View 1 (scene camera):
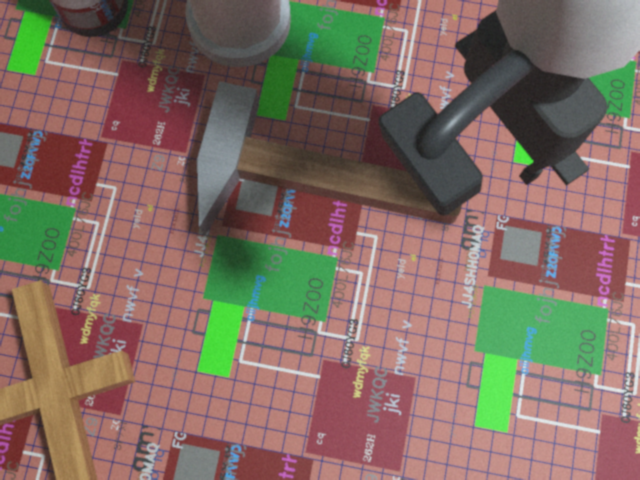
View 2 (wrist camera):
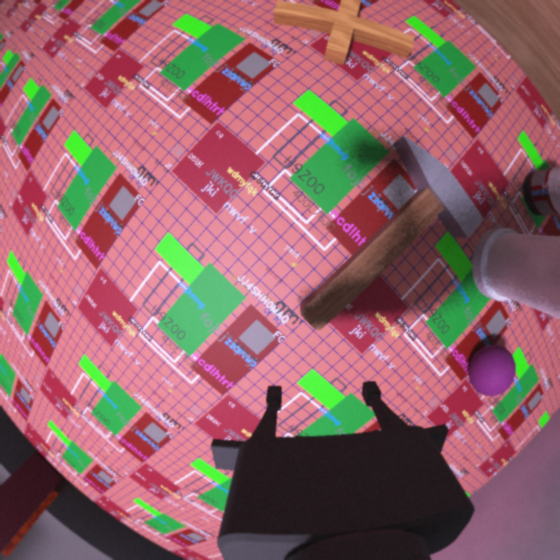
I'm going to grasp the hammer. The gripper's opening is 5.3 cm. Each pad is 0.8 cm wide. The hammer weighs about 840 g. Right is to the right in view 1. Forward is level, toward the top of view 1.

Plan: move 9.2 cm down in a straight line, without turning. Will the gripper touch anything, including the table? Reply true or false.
false
